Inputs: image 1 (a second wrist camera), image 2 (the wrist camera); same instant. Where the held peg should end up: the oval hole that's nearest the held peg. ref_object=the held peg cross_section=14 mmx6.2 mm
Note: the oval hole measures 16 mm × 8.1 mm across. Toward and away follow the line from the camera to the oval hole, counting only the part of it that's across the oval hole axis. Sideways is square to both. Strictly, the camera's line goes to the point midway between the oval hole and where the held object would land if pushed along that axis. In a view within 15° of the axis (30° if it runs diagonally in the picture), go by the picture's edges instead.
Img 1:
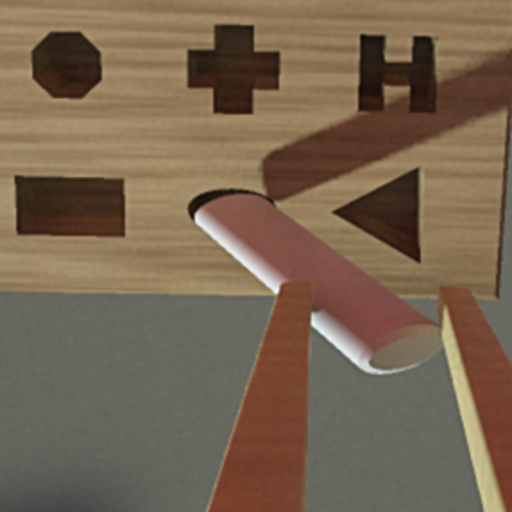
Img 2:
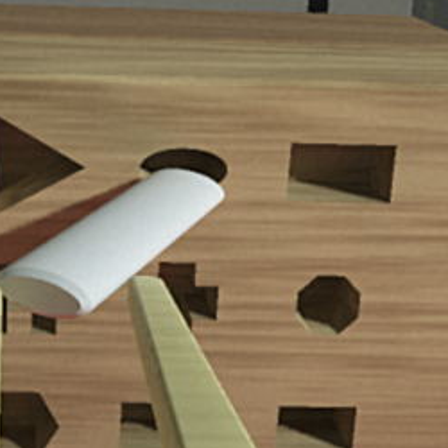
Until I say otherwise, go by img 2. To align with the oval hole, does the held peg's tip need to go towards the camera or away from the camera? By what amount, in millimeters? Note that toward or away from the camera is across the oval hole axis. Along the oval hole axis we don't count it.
Towards, 1.4 mm
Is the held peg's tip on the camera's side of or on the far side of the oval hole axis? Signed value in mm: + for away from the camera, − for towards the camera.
1.4
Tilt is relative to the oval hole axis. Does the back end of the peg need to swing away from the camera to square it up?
Yes
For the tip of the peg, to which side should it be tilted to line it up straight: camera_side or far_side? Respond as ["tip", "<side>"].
["tip", "camera_side"]
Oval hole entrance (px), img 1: (232, 210)
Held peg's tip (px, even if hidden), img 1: (230, 209)
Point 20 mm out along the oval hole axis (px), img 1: (221, 253)
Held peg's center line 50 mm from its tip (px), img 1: (388, 336)
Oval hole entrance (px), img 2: (183, 169)
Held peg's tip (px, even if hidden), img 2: (187, 186)
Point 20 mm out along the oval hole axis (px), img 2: (204, 209)
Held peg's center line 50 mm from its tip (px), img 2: (55, 282)
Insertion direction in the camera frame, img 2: [-0.04, -0.21, 0.98]
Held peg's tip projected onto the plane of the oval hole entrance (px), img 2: (183, 178)
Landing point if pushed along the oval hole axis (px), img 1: (232, 201)
